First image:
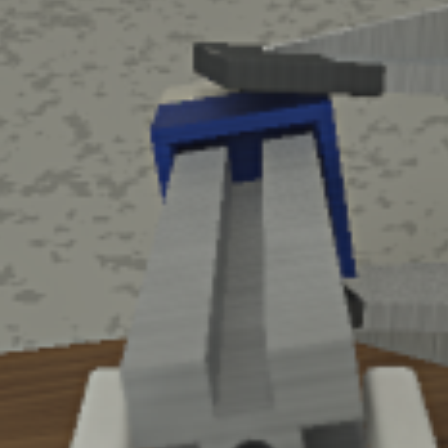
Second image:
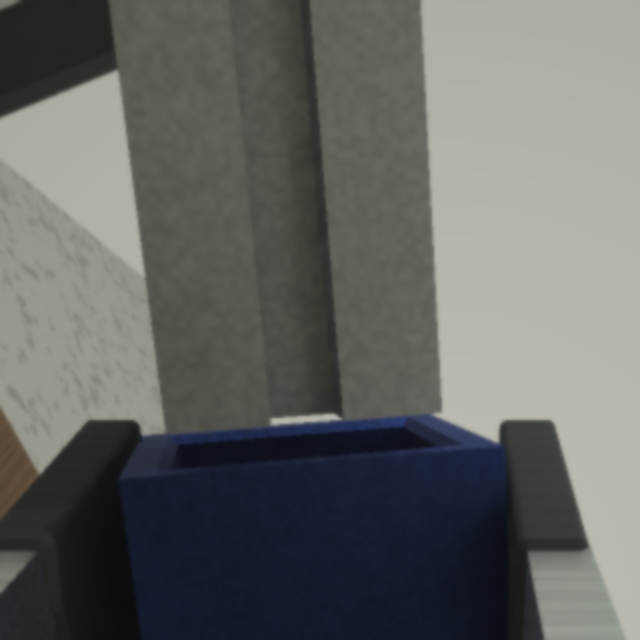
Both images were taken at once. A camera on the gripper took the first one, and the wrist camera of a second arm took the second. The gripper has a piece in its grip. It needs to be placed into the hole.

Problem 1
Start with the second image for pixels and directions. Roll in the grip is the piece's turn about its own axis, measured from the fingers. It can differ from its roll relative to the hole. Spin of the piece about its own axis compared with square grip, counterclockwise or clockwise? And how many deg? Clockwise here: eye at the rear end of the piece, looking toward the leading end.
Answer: Counterclockwise, 9 deg
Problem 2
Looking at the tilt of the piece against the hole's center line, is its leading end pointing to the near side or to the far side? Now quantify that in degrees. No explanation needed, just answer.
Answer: 0 deg
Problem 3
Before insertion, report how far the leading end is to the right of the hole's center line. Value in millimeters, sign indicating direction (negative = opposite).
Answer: 0
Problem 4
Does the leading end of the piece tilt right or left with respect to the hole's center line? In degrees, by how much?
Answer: 0 deg
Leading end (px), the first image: (254, 210)
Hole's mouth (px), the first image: (254, 204)
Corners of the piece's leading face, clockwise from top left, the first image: (176, 154), (312, 133), (331, 264), (199, 284)
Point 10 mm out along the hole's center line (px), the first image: (254, 222)
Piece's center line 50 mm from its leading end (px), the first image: (254, 319)
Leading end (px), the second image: (296, 411)
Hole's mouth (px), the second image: (301, 439)
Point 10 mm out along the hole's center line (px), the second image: (289, 313)
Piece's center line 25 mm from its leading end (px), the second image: (264, 72)
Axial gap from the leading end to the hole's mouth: 2 mm
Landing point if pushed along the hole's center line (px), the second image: (298, 440)
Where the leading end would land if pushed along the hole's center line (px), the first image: (254, 206)
